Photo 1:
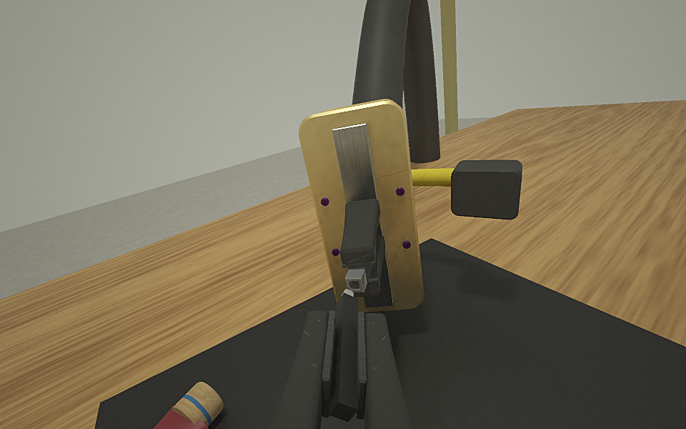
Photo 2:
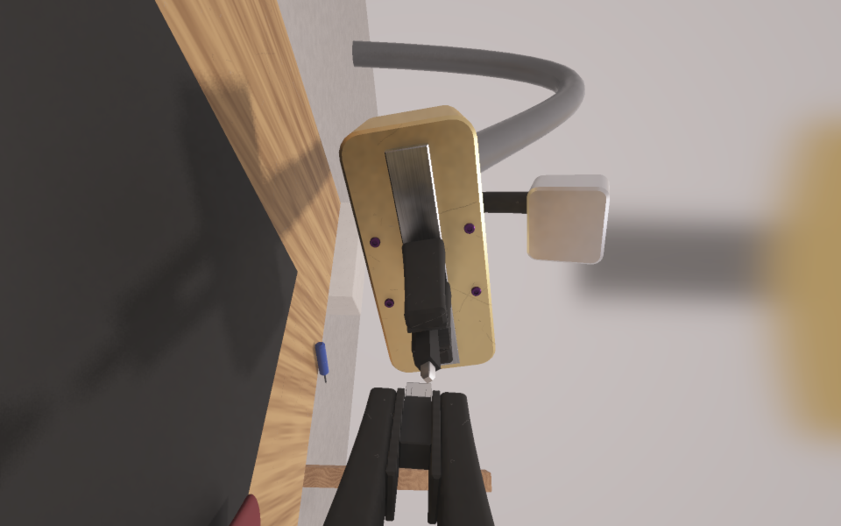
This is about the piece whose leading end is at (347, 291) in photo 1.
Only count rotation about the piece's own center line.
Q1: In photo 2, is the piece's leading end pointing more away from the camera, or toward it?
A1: toward

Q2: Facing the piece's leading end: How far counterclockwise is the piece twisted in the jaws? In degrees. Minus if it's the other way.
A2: 26

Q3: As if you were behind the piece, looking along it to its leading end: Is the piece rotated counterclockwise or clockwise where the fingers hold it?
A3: clockwise

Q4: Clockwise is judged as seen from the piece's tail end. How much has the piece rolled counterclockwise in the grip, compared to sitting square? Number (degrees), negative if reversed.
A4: -26

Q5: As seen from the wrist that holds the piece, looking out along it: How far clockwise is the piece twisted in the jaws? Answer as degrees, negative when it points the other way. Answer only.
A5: 26
